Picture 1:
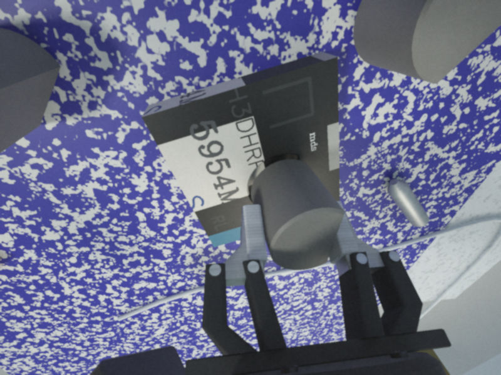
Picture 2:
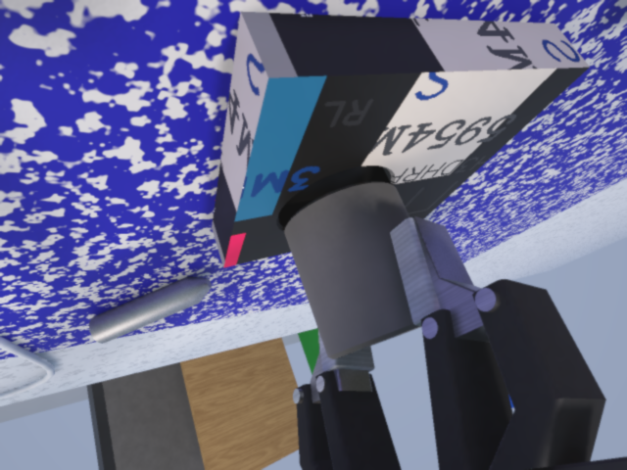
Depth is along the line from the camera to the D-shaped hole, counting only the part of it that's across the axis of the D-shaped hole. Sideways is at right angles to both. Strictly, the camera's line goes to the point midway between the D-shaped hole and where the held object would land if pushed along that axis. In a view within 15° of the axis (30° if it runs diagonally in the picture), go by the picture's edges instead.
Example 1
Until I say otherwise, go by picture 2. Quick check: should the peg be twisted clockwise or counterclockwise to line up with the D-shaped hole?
counterclockwise

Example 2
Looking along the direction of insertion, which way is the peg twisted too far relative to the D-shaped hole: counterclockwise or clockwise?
clockwise

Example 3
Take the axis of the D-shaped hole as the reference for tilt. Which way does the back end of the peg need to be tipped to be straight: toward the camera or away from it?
The back end needs to be tipped toward the camera.
